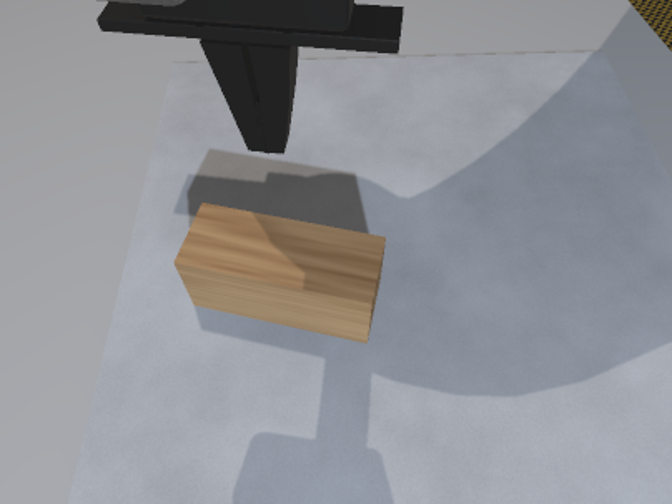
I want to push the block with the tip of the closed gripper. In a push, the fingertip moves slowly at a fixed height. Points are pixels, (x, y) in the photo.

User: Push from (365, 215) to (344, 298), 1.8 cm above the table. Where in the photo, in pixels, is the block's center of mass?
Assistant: (284, 273)

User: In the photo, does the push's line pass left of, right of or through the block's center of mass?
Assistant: Right of it

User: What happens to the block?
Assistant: It slides, and turns clockwise by about 35° (seen from above).
